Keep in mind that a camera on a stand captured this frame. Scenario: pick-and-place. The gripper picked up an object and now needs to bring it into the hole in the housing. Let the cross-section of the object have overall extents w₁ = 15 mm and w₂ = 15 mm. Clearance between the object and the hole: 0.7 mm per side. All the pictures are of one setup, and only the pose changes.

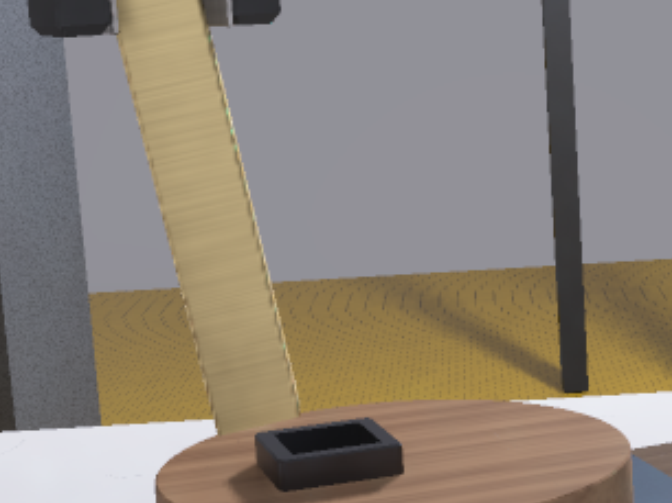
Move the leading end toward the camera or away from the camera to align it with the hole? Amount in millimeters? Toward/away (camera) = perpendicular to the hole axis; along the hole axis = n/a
2.7 mm away
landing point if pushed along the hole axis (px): [261, 447]

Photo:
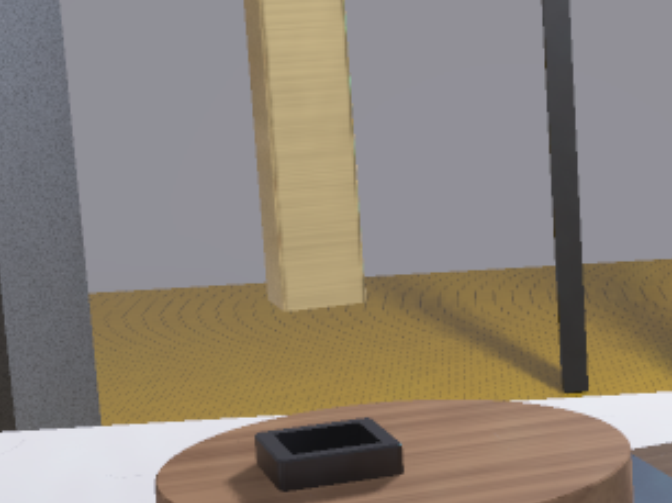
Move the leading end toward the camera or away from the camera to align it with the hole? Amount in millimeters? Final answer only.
0.0 mm
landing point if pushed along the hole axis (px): [326, 438]

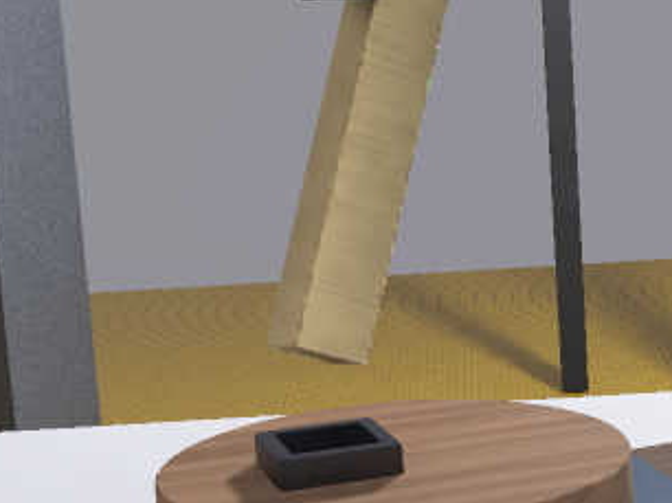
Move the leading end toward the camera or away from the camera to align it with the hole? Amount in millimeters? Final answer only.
4.6 mm toward
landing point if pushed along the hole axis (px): [321, 432]

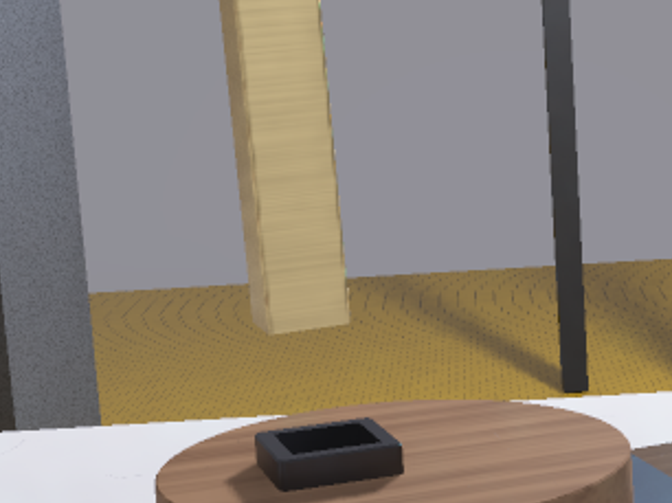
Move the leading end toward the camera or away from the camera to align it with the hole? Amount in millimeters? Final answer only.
0.6 mm away
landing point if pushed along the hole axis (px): [310, 440]

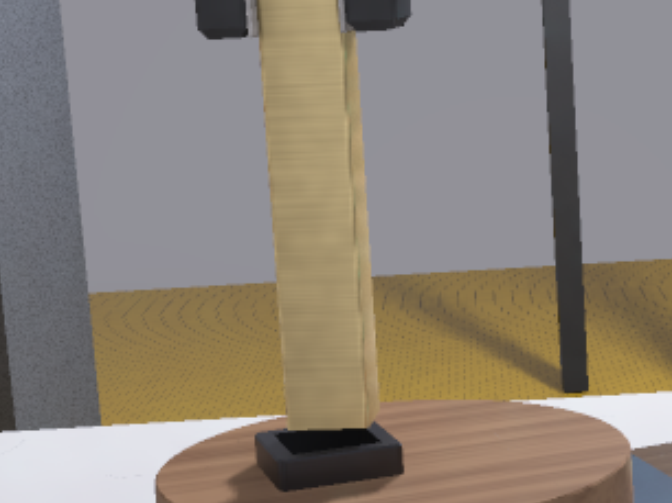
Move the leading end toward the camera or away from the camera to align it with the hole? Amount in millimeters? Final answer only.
1.9 mm toward
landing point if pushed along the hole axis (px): [335, 434]

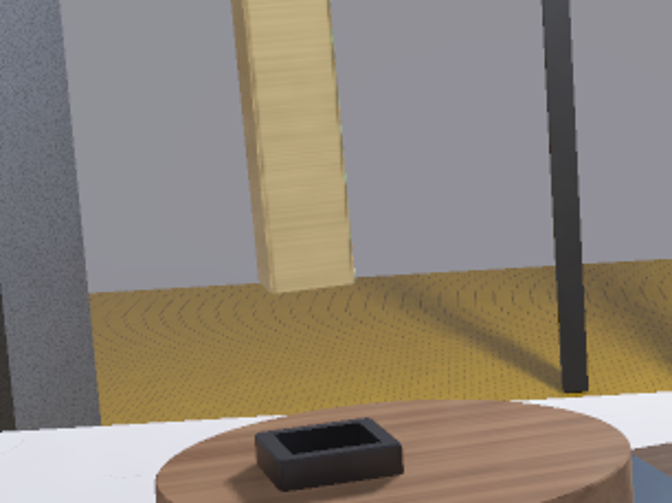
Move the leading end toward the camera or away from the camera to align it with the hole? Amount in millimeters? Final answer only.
1.8 mm away
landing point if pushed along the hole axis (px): [318, 441]

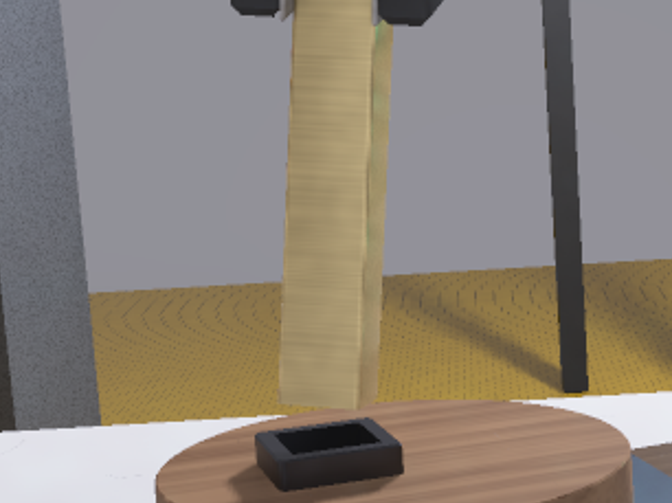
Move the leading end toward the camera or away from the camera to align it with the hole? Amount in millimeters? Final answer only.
2.0 mm away
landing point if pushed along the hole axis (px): [331, 440]

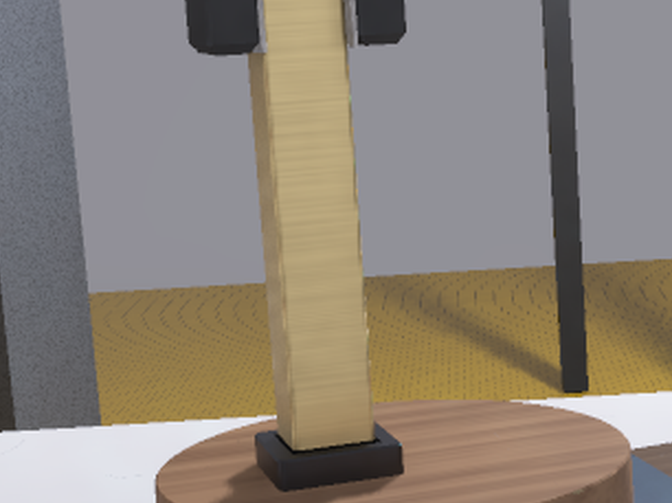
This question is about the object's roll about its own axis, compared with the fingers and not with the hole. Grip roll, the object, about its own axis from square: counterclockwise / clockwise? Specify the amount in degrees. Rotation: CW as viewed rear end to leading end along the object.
0°
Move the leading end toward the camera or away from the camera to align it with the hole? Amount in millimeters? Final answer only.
0.0 mm
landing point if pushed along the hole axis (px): [326, 438]
